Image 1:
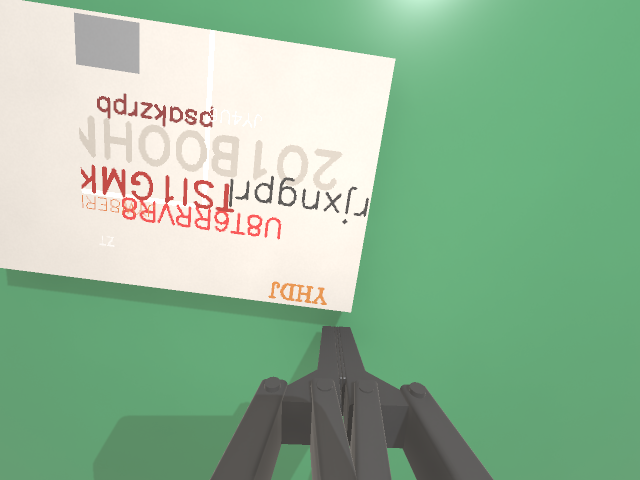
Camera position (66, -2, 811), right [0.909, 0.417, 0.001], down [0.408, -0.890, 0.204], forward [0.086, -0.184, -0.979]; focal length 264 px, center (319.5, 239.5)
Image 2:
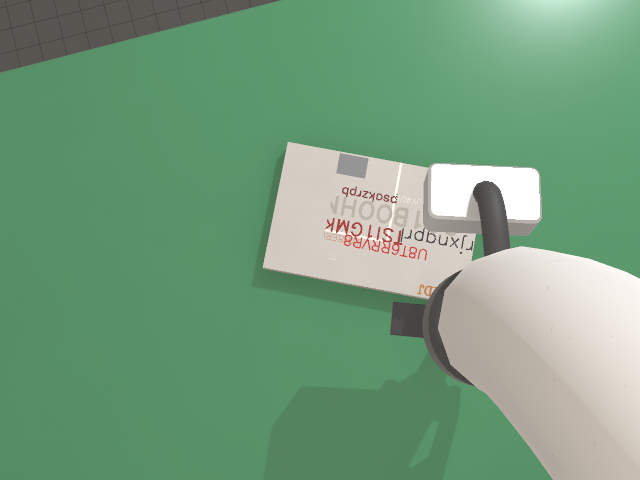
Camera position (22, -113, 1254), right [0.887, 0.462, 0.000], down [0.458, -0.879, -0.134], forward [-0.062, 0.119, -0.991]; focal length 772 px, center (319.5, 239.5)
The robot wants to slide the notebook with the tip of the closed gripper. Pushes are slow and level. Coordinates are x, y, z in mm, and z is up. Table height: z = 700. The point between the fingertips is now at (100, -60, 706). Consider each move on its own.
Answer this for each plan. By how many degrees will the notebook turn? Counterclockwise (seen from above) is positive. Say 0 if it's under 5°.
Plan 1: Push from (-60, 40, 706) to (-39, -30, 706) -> 24
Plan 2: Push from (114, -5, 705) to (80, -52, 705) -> -18
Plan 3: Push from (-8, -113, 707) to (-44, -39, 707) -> -27
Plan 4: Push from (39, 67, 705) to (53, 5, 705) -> -20
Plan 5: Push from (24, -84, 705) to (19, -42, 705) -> 0
